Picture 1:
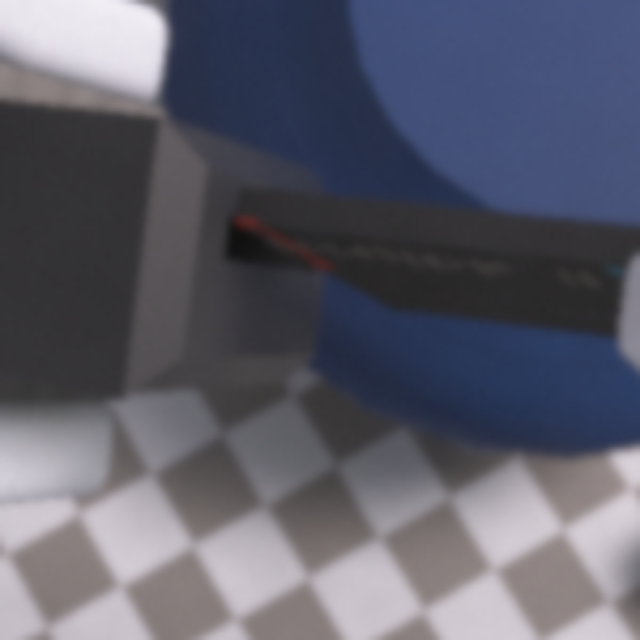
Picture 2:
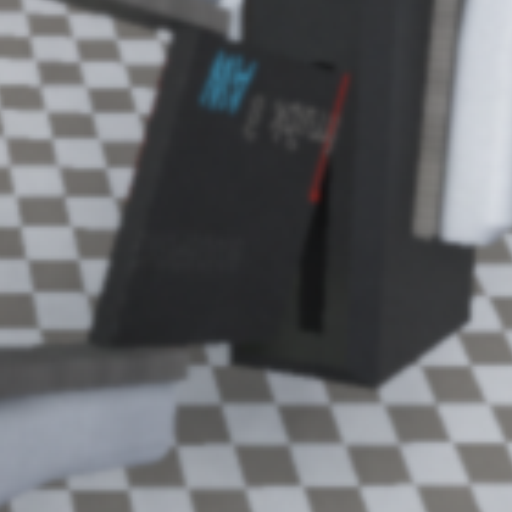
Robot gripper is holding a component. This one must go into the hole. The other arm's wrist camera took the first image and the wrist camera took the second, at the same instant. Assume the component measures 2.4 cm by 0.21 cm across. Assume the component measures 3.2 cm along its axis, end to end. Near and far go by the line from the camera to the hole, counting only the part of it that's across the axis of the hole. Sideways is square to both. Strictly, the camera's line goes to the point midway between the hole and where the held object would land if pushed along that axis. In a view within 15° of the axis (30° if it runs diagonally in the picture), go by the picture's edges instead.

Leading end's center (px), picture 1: (320, 252)
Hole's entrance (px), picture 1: (276, 246)
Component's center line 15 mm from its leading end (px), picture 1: (559, 280)
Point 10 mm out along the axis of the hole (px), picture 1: (439, 267)
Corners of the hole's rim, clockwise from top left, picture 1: (228, 214), (321, 235), (316, 273), (222, 260)
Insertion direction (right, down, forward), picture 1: [-0.94, -0.13, 0.32]
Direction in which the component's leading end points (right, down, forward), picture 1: [-0.85, -0.11, 0.52]
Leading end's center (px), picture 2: (303, 206)
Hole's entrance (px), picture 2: (315, 199)
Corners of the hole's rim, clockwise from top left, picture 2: (307, 61), (335, 63), (323, 335), (297, 330)
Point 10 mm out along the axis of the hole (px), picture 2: (270, 219)
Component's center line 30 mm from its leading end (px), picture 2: (153, 188)
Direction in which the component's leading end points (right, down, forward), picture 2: [0.46, 0.05, 0.88]
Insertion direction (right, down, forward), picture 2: [0.49, -0.16, 0.86]
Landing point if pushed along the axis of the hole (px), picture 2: (315, 201)
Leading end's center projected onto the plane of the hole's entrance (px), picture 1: (276, 247)
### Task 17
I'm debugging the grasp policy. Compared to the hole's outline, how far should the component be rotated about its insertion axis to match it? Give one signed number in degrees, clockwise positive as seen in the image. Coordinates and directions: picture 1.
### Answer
-9°
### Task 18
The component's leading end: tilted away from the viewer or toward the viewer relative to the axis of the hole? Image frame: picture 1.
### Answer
Away
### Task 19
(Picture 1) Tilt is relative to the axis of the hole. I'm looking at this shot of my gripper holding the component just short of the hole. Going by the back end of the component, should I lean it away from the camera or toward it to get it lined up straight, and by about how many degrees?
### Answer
Away from the camera, 12°
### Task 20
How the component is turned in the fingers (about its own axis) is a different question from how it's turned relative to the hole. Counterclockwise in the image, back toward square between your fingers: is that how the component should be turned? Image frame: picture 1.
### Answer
Yes
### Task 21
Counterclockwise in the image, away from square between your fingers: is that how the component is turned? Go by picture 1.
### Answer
No
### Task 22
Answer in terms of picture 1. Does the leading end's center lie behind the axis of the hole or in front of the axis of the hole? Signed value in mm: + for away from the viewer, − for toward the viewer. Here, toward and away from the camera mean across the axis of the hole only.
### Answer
0.1
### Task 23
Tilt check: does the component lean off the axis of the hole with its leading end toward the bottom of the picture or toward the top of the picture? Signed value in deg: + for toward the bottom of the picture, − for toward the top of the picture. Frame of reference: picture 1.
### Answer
1
